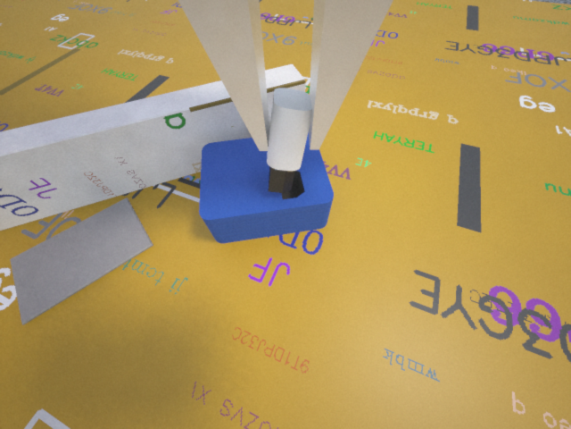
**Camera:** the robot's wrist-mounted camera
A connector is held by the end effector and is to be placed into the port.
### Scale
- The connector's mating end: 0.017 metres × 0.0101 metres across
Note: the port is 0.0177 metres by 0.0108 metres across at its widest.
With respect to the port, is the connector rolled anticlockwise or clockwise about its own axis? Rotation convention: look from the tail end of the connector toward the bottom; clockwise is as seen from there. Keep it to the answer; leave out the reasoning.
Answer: clockwise
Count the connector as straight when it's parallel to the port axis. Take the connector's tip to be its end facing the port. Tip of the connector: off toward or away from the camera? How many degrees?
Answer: Toward, 13.6°
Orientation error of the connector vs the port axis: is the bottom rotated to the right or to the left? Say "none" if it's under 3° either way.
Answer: left
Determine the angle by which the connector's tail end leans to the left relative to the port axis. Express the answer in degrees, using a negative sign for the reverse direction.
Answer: -10.2
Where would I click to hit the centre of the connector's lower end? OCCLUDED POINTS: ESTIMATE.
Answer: [279, 181]
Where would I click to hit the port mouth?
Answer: [291, 182]
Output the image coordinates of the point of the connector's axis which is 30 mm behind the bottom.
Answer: [290, 116]
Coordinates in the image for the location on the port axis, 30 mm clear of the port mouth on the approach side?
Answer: [290, 130]
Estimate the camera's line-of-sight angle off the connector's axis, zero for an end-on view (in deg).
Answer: 53.9°
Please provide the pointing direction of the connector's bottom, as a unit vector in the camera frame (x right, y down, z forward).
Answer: [-0.15, 0.71, 0.69]
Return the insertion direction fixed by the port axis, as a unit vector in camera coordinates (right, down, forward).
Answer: [0.03, 0.53, 0.85]
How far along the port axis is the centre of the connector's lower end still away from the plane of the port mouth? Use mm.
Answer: 2.3 mm
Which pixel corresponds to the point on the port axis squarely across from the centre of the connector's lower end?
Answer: [291, 179]
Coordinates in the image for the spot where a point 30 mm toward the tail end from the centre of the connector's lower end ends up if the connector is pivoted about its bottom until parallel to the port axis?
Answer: [275, 126]
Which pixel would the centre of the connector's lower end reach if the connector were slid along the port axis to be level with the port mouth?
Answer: [279, 184]
